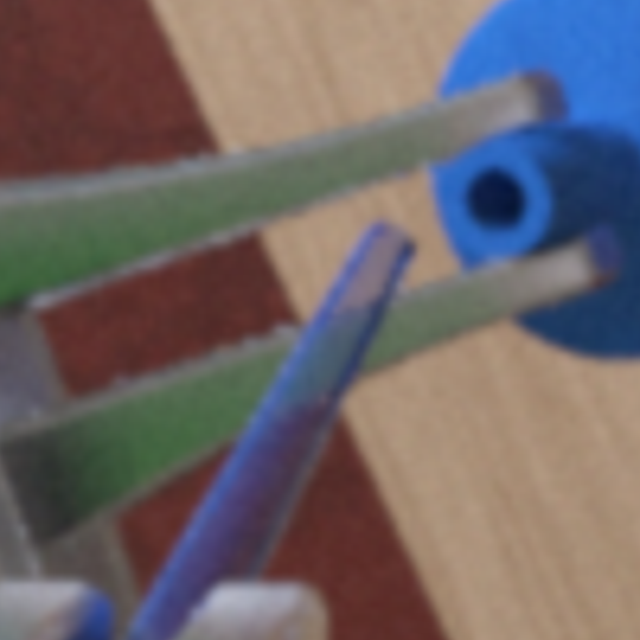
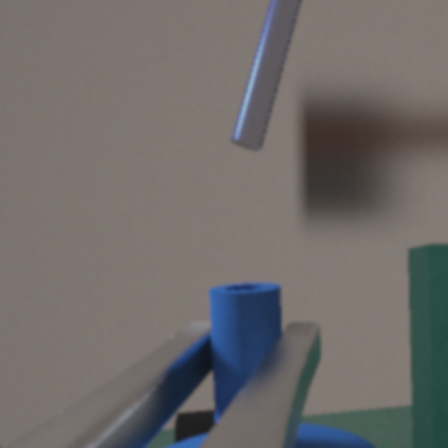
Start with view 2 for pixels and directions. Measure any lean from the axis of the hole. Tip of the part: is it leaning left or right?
Left.
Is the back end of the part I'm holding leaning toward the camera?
No.
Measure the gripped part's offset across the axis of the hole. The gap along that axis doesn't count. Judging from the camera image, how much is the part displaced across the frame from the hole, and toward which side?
1 mm toward the right
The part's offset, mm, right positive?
1 mm
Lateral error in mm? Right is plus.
1 mm
